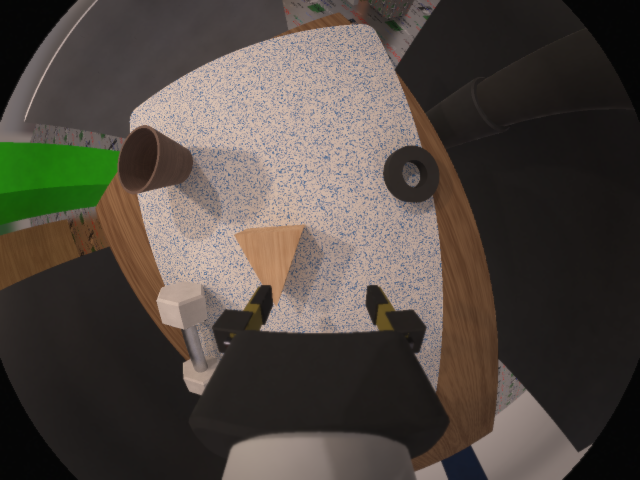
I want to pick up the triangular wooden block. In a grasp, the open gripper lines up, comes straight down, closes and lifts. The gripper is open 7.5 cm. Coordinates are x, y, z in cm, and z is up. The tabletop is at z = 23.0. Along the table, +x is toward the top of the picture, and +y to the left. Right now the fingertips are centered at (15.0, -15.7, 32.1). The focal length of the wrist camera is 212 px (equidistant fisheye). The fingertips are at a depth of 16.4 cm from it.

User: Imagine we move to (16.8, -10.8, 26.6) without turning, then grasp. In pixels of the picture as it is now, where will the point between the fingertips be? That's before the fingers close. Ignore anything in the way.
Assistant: (270, 255)

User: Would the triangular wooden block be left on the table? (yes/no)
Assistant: no

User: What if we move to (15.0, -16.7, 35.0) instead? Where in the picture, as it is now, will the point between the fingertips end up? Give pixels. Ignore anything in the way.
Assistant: (334, 316)

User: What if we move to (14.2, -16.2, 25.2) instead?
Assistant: (323, 274)

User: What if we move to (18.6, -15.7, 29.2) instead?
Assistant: (319, 244)

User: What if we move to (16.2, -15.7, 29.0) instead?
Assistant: (318, 269)

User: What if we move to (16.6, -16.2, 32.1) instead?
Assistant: (325, 277)

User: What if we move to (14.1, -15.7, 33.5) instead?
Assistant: (319, 315)

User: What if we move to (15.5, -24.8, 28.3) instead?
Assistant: (409, 271)

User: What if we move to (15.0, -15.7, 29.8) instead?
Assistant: (319, 285)
